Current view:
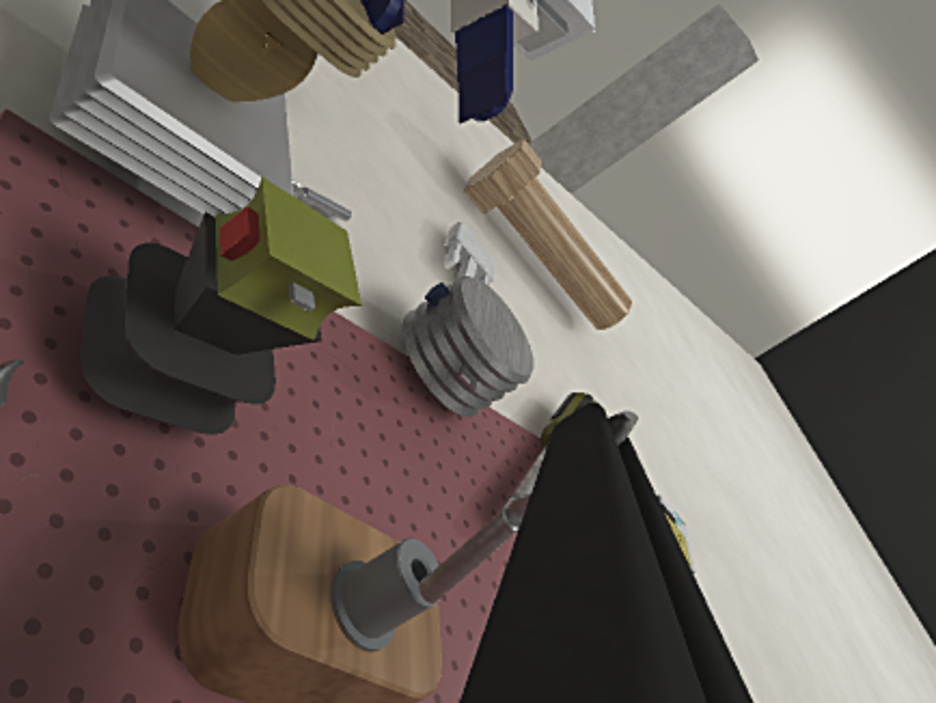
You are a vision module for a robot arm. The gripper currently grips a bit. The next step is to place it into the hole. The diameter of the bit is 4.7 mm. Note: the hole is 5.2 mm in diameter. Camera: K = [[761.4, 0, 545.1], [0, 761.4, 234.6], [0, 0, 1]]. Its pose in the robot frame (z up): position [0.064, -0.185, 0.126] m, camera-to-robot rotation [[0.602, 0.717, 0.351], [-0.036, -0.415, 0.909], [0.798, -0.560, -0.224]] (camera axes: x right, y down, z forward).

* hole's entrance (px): (421, 570)
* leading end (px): (427, 592)
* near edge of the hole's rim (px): (414, 574)
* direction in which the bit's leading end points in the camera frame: [-0.68, 0.68, 0.27]
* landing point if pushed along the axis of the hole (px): (415, 600)
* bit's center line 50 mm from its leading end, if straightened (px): (647, 461)
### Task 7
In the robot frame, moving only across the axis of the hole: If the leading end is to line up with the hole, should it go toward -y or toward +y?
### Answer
+y
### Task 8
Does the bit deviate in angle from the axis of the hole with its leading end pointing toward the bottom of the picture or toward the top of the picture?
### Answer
down
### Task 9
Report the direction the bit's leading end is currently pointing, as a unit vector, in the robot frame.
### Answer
[0.17, -0.01, -0.98]
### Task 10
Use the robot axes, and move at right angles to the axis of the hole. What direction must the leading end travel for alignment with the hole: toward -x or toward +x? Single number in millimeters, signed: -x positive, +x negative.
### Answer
-0.6
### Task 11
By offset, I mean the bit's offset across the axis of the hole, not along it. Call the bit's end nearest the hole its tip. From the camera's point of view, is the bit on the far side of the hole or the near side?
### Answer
The near side
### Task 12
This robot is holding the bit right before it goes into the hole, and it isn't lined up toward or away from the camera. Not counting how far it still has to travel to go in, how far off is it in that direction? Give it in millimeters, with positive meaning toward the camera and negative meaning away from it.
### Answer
+6.1 mm
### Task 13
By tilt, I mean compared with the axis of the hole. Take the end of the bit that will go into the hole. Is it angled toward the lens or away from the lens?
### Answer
Away from the lens
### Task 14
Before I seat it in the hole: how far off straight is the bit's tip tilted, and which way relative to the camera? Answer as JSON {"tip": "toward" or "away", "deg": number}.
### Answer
{"tip": "away", "deg": 5.6}
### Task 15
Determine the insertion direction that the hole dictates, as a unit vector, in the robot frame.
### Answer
[0.00, 0.00, -1.00]
